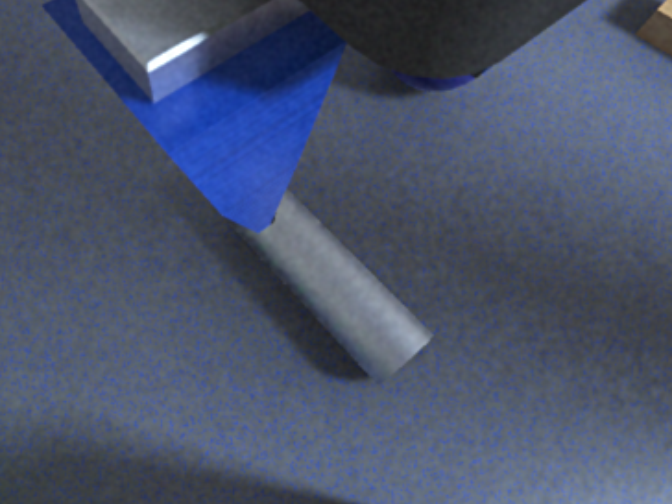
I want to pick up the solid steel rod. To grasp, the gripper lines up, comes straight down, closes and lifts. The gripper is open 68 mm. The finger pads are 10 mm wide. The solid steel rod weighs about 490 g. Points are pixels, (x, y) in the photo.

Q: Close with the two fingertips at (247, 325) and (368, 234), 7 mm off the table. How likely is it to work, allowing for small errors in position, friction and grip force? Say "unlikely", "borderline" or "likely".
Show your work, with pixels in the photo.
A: Way in: clear.
The fingers overlap it by 21 mm from their tips.
Width at the pads: 28 mm
Once gripped, the pads press on it head-on.
Weight: about 490 g
Center of mass: (319, 270), 1 mm horizontally from the middle of where it's gripped
The pads can hold that.
Answer: likely
